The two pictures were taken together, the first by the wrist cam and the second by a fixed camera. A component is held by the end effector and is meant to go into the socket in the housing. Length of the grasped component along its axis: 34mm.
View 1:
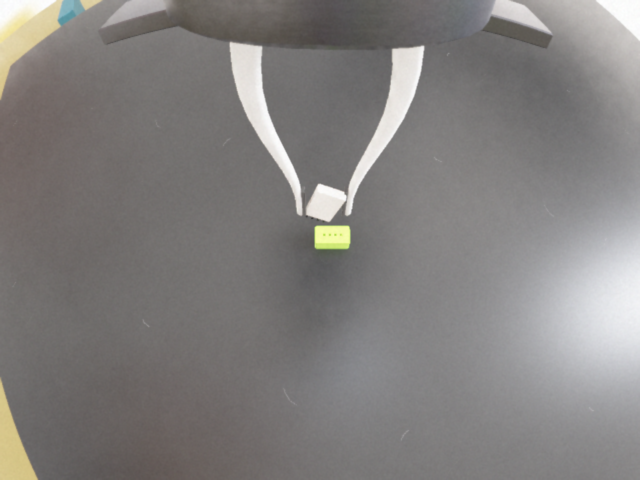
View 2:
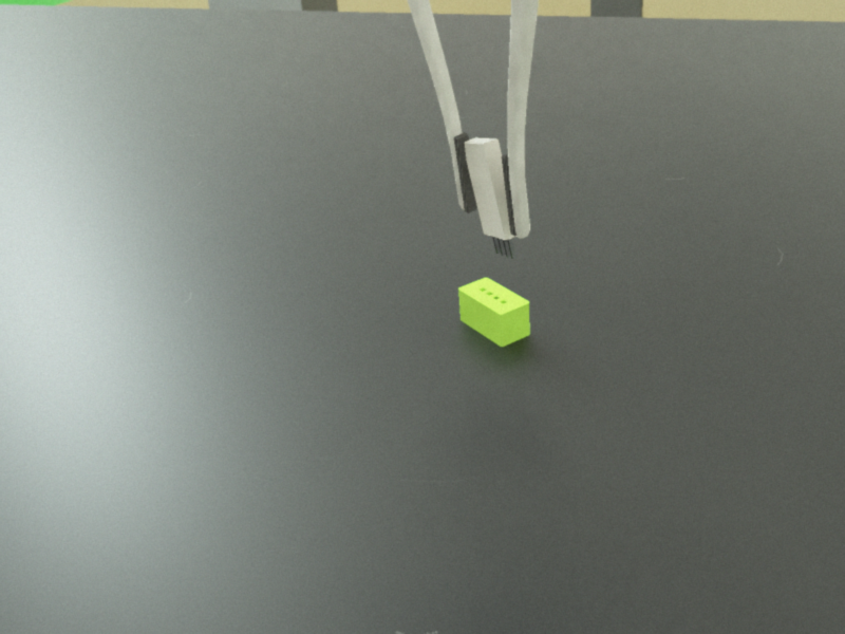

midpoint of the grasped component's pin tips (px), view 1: x=314, y=219
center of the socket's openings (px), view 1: x=332, y=234
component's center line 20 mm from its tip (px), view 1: x=324, y=204
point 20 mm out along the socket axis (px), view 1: x=333, y=223
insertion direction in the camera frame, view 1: [0.00, 0.33, 0.94]
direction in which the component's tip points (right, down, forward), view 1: [-0.27, 0.34, 0.90]
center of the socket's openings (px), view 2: x=493, y=295
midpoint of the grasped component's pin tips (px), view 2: x=506, y=255
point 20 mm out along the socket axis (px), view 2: x=490, y=236
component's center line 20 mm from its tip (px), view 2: x=490, y=188
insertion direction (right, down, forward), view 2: [0.07, 0.87, 0.49]
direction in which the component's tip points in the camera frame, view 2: [0.24, 0.93, 0.29]
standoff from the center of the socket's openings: 18.9 mm
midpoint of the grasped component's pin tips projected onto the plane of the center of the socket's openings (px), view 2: x=507, y=312
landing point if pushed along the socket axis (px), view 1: x=315, y=230
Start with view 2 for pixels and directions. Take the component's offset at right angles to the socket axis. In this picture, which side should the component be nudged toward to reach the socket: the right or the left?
It should be nudged toward the left.
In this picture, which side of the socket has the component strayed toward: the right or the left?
It has strayed toward the right.
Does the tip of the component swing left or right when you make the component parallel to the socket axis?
left
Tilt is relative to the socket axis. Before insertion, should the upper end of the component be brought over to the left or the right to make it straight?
right
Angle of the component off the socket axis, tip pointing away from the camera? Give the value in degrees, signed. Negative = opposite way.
-12
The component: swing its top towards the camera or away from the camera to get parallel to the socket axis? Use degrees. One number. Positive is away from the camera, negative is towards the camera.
-12
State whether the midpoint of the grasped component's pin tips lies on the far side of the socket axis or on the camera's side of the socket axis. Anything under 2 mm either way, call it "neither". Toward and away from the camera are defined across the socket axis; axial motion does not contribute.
camera's side
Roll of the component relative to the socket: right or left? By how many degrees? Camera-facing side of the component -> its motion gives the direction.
12° left
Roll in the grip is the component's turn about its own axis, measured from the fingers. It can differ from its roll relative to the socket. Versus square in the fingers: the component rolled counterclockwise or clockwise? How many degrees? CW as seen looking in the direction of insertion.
11° clockwise
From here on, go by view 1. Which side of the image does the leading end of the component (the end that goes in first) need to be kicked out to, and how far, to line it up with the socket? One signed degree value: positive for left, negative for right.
-16°
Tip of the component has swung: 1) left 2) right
1
